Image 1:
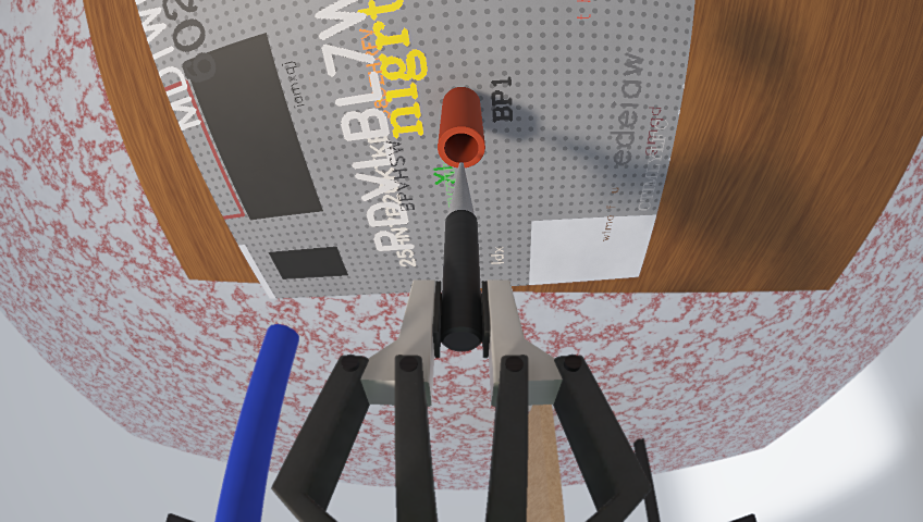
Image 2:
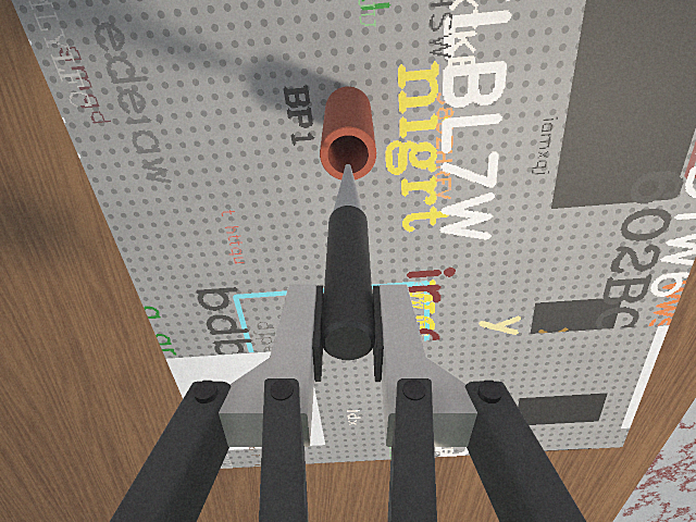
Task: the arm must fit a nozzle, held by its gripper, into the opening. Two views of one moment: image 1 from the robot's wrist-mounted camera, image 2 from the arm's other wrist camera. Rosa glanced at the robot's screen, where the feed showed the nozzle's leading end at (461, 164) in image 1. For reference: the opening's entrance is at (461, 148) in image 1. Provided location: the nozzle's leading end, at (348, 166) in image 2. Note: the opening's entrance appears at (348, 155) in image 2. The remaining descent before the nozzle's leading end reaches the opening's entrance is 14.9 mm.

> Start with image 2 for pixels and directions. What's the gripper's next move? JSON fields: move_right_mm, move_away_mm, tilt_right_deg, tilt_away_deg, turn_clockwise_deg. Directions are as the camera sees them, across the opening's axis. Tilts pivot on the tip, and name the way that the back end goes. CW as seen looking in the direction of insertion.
{"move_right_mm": 0.0, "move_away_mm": 1.1, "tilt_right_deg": 0, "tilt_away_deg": 0, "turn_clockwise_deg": 0}
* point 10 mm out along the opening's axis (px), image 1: (461, 157)
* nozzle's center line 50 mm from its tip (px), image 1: (461, 229)
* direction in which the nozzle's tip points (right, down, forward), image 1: [0.00, -0.70, 0.72]
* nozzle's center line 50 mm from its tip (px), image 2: (348, 229)
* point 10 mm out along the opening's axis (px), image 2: (348, 164)
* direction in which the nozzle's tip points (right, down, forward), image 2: [0.00, -0.56, 0.83]
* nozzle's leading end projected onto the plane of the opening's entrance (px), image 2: (348, 152)
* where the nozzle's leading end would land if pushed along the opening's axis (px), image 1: (461, 150)
